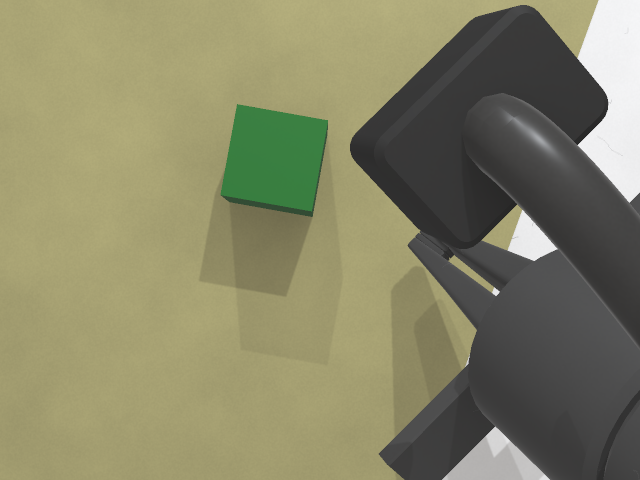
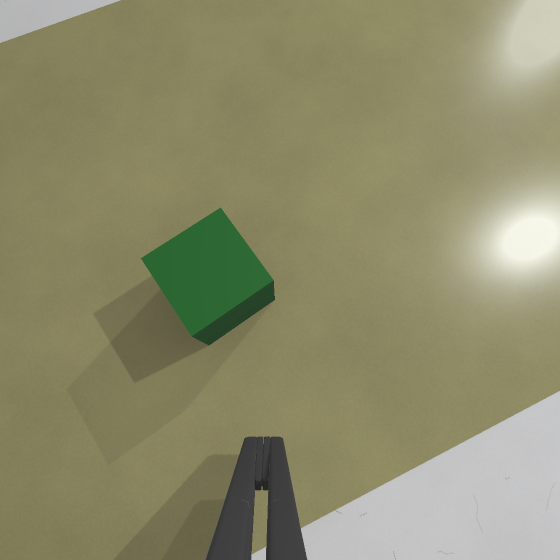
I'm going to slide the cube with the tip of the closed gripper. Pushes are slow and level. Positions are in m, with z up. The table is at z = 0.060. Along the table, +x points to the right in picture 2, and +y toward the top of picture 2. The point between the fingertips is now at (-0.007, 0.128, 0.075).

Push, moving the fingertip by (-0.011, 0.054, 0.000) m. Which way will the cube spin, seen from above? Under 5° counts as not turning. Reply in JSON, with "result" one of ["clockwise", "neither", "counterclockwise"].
{"result": "counterclockwise"}
